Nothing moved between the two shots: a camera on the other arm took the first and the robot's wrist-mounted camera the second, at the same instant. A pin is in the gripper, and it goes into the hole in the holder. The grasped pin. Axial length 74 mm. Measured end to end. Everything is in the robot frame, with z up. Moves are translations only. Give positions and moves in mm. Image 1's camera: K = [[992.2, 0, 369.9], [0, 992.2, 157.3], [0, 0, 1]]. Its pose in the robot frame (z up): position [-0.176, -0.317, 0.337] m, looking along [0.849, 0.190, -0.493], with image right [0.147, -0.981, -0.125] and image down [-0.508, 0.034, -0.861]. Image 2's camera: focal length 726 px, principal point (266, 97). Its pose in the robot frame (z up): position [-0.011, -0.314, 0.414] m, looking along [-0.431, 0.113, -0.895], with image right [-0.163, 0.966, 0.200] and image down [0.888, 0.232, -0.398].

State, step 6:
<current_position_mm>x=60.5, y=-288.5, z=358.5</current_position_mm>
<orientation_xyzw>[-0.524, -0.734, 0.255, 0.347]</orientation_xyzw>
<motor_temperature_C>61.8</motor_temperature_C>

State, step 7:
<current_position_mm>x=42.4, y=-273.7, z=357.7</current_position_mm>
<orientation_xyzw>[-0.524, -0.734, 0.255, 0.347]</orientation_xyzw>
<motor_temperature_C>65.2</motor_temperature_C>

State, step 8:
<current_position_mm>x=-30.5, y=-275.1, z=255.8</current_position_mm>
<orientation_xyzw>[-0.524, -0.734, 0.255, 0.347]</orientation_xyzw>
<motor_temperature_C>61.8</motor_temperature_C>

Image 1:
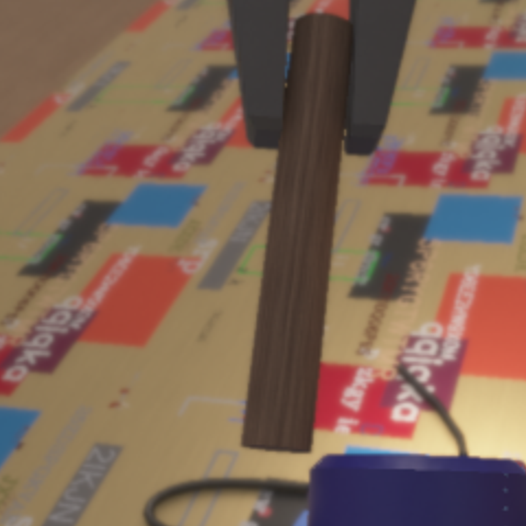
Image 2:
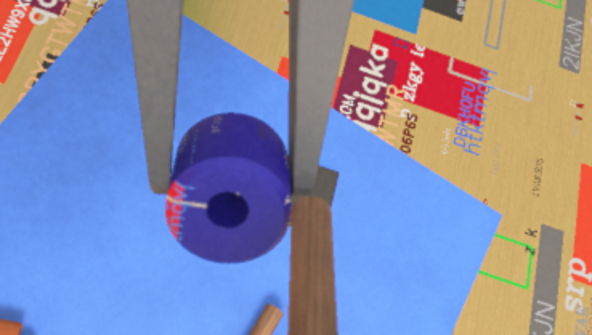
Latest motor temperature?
61.8 C
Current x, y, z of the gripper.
x=-30.5, y=-275.1, z=255.8
